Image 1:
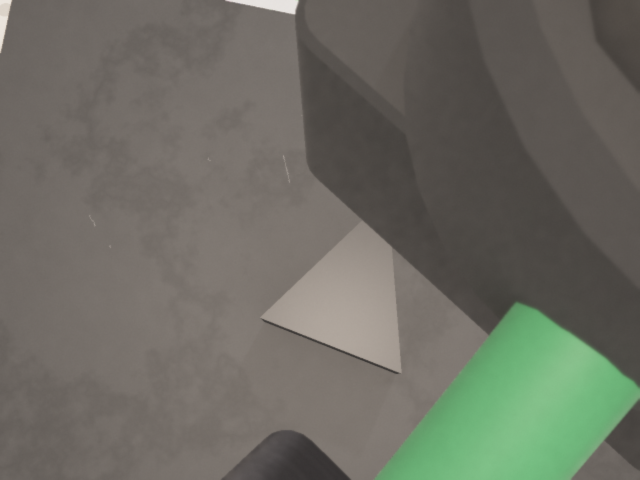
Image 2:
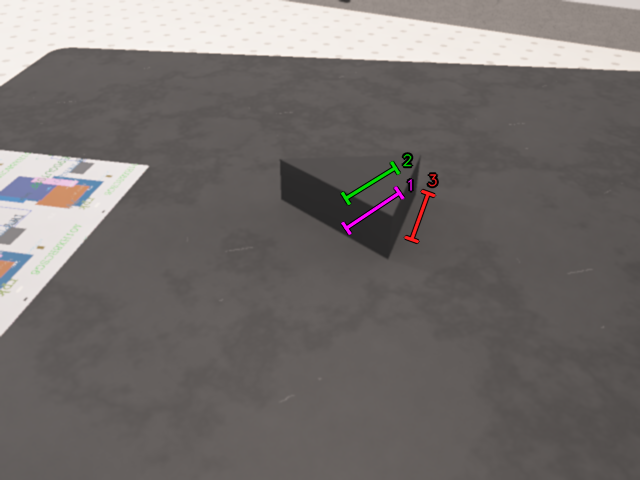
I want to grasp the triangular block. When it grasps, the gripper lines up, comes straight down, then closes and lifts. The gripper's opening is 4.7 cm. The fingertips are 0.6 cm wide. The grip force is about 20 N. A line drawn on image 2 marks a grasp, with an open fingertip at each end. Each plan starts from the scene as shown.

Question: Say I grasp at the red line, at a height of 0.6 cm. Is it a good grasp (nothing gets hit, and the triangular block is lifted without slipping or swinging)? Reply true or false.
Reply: false

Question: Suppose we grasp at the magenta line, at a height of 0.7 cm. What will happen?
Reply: A finger hits the triangular block on the way in.
